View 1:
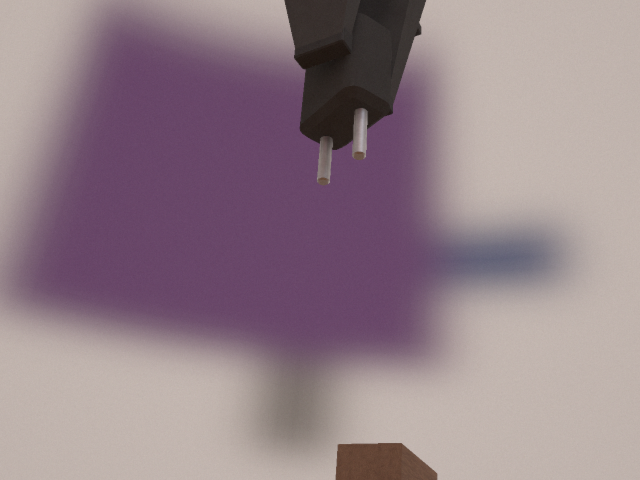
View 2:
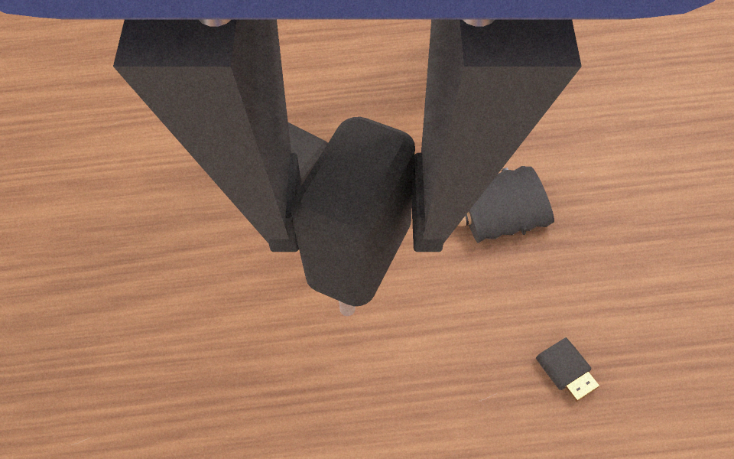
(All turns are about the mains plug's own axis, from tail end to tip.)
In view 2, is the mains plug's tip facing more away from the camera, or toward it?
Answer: away
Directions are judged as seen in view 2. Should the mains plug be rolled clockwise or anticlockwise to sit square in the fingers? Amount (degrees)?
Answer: 25° anticlockwise
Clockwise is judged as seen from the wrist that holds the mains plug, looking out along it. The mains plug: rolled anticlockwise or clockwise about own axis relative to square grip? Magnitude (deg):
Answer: 25° clockwise
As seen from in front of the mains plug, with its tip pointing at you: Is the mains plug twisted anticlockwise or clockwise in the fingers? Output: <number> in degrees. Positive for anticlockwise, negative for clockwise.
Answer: 25
